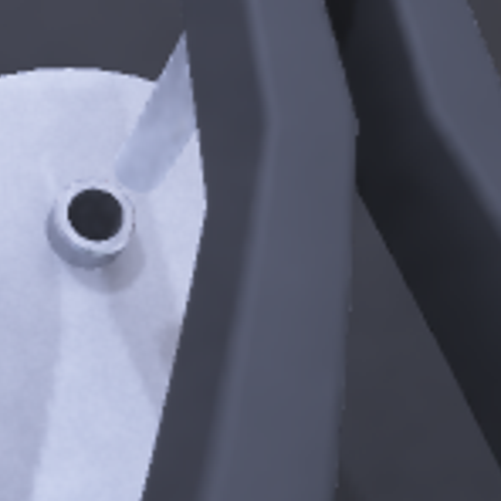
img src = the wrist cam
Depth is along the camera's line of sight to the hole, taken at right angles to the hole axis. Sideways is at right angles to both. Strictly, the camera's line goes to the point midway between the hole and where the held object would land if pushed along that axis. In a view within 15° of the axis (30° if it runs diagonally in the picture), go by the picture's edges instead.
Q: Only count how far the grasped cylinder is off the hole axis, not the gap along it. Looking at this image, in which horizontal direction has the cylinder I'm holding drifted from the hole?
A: To the right.
